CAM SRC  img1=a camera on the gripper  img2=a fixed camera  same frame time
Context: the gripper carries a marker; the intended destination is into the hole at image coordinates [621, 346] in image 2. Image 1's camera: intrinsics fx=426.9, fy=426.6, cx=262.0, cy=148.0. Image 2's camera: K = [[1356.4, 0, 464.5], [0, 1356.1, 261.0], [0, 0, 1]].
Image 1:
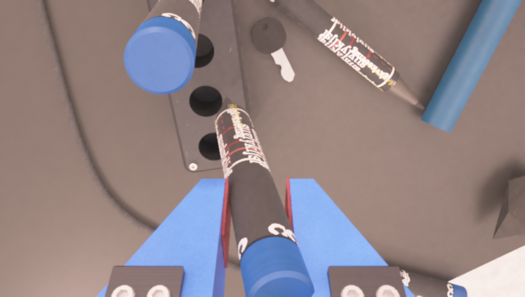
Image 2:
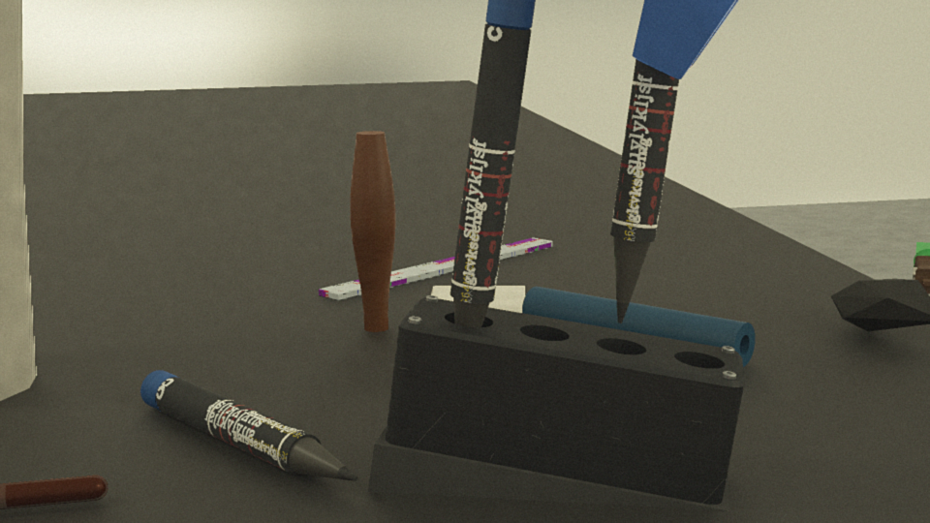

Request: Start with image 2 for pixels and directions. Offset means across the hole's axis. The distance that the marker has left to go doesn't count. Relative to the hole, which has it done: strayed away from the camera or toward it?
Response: away

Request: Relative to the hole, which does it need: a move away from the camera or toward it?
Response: toward

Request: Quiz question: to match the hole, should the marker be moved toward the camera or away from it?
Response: Toward it

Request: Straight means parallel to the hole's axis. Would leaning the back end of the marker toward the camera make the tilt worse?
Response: No

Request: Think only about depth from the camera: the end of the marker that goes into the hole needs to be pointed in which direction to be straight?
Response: Away from the camera

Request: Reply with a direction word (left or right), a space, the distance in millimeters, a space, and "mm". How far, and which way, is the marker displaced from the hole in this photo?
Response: left 1.9 mm

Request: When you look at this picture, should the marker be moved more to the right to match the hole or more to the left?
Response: right
